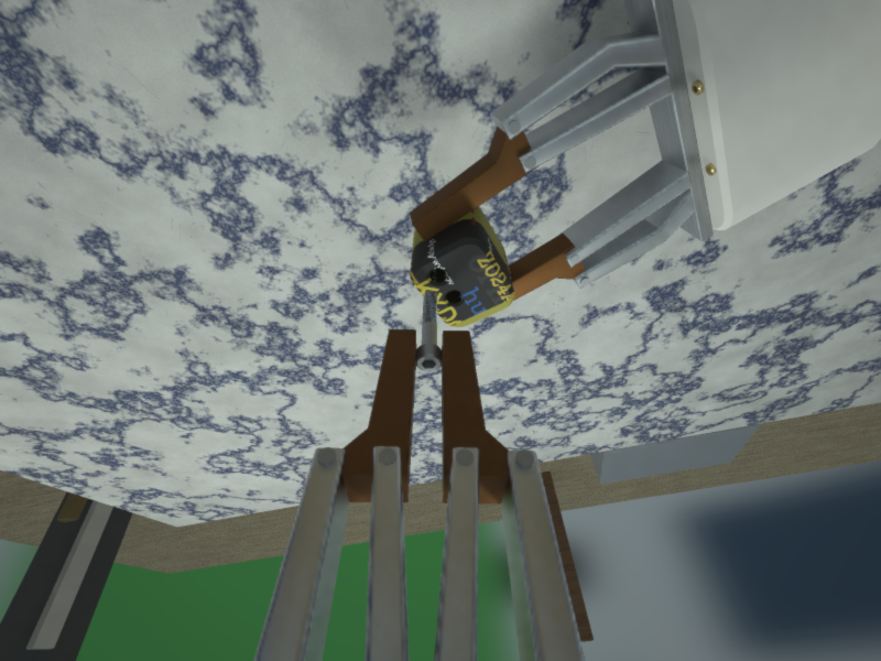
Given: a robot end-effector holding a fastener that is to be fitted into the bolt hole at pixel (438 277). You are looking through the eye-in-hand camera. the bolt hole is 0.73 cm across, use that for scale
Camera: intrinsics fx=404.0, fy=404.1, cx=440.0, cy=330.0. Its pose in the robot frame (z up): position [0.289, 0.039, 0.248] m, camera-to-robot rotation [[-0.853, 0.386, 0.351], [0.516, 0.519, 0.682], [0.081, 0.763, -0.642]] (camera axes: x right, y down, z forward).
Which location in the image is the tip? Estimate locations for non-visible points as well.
[430, 296]

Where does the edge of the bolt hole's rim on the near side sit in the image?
[438, 269]

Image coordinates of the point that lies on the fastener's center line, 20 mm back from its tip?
[429, 328]

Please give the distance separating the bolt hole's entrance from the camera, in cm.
17.0 cm

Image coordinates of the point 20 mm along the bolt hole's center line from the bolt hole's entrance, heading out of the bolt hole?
[438, 307]

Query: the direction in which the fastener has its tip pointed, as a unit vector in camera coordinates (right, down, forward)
[0.00, -0.68, 0.74]

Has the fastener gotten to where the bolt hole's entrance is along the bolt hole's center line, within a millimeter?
No

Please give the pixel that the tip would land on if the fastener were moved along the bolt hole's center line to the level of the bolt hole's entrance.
[430, 288]

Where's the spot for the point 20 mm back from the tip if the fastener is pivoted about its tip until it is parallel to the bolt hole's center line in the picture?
[429, 328]

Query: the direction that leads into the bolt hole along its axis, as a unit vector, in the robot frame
[0.00, 0.15, -0.99]

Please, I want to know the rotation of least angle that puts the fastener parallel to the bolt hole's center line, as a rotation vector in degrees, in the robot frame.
[0, 0, 0]

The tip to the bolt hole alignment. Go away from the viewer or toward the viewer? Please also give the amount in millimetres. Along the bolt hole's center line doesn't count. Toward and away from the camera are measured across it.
5.9 mm toward

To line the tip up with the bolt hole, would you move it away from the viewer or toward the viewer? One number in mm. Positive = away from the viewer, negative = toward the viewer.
-5.9

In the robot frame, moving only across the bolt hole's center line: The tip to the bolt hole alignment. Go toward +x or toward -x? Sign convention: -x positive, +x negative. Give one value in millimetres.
5.8

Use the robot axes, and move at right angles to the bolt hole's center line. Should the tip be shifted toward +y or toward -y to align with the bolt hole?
-y
